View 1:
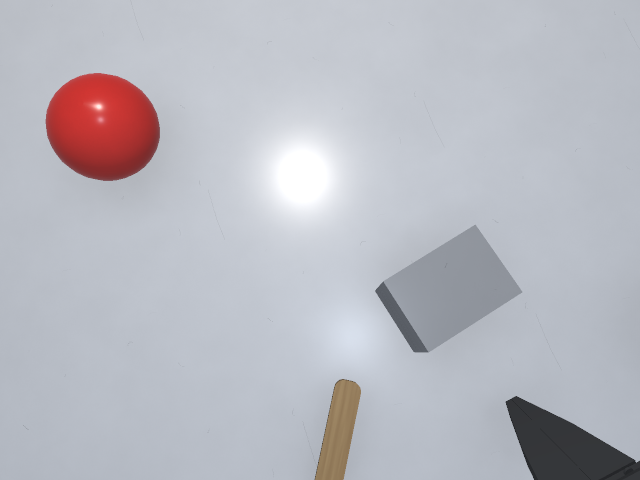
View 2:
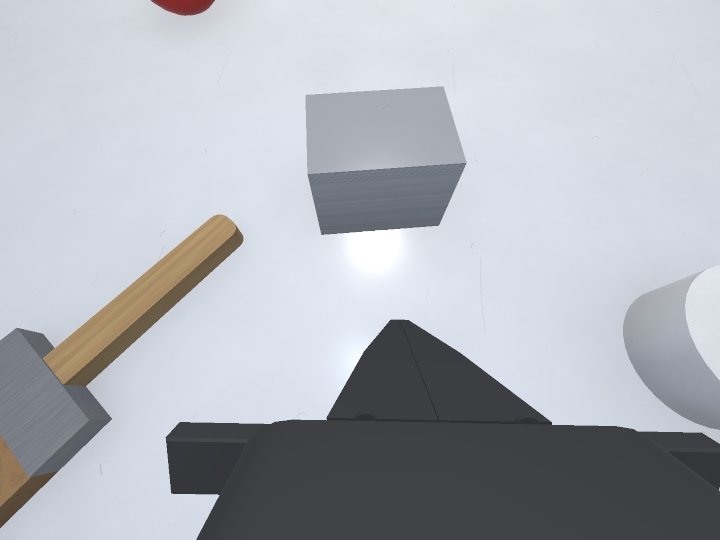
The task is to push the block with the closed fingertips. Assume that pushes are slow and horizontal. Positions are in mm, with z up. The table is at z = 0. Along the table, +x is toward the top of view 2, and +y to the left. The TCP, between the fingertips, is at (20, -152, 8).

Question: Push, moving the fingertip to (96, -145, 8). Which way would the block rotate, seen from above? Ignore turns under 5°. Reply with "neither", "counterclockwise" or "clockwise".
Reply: neither
